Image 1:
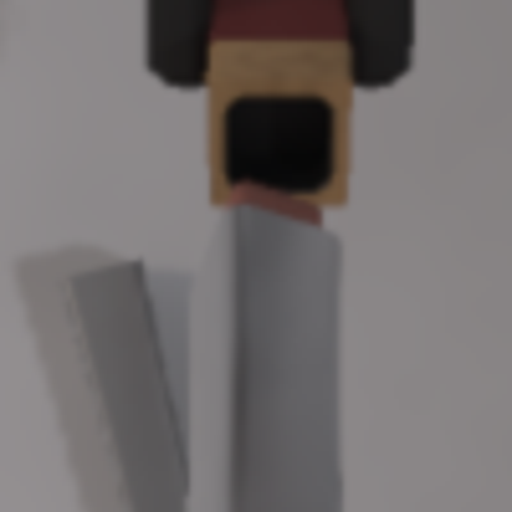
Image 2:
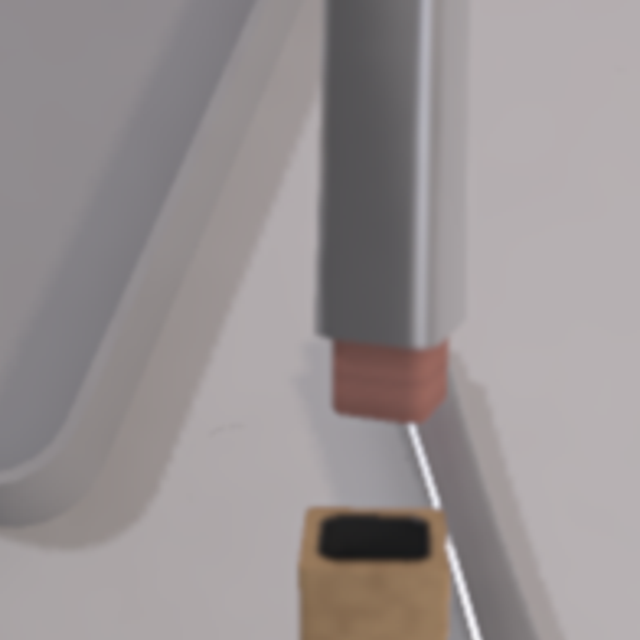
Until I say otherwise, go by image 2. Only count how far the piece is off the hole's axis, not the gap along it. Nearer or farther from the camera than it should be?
farther
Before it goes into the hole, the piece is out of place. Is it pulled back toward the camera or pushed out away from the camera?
Pushed out
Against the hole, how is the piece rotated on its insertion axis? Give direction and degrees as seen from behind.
Clockwise 19.7°
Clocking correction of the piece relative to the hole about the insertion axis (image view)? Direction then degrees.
CCW 19.7 deg
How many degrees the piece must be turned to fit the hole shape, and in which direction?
19.7° counterclockwise
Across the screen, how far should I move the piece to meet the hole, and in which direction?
1.3 mm to the left
